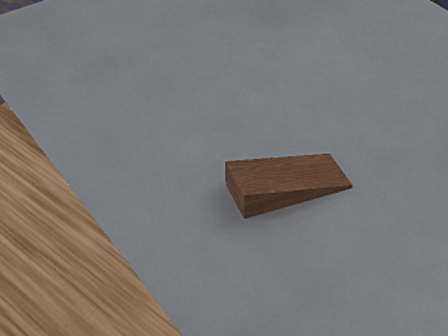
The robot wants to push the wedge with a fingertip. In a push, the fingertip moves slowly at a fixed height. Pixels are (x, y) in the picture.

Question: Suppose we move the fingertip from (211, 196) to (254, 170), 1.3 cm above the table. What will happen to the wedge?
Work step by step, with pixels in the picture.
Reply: In the picture, it goes mostly right.
The center of mass is at (275, 182). Projected to the push's height, it's at (275, 175).
The push's line passes above the center of mass.
Pushing right, above the center of mass, turns it clockwise.
Answer: It slides, and turns clockwise by about 10° (seen from above).
